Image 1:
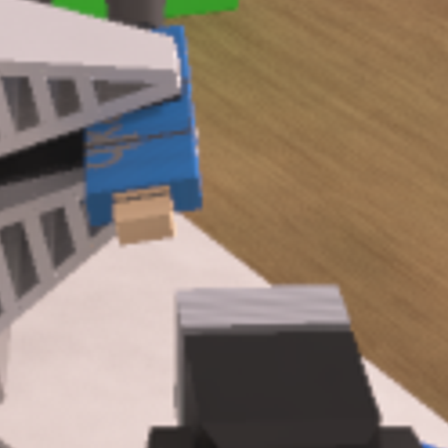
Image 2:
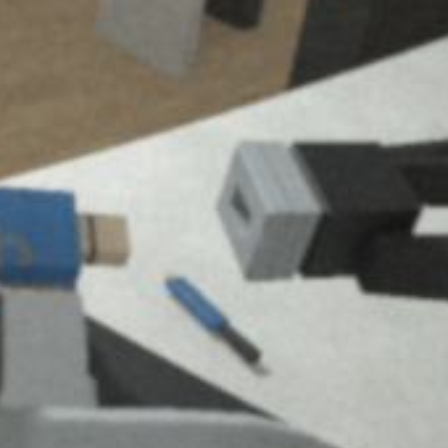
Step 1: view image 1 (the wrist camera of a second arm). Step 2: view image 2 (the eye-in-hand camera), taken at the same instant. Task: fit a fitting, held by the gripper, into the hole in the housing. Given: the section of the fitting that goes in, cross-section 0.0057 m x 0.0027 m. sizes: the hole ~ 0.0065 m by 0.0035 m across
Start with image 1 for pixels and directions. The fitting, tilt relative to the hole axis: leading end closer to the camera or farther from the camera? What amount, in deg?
0°

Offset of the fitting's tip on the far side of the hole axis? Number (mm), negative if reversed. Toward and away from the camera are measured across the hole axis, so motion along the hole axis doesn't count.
-4

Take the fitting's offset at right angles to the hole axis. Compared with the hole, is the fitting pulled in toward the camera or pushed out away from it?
Pulled in

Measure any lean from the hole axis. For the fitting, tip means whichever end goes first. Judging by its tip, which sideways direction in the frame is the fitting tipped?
Left

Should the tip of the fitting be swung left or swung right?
It should be swung right.

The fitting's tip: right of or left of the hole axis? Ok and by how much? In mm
8 mm left

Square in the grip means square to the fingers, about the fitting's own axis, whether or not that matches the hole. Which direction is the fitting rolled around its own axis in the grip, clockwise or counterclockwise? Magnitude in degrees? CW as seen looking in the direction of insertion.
4° counterclockwise

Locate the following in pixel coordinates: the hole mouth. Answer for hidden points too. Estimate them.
[254, 344]

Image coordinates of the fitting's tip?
[145, 230]

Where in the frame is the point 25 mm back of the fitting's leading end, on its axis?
[140, 123]

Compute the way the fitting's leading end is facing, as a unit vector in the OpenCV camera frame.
[-0.02, 0.27, -0.96]

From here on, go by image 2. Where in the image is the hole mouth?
[239, 210]

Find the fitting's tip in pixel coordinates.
[126, 241]

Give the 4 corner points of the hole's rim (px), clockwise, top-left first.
[236, 184], [250, 216], [243, 236], [229, 204]

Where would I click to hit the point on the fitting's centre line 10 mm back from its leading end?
[42, 236]

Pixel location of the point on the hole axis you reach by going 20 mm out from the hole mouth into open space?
[92, 209]

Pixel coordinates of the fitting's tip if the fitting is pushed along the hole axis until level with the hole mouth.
[265, 240]

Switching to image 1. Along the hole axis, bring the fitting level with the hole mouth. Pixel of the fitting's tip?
[159, 320]
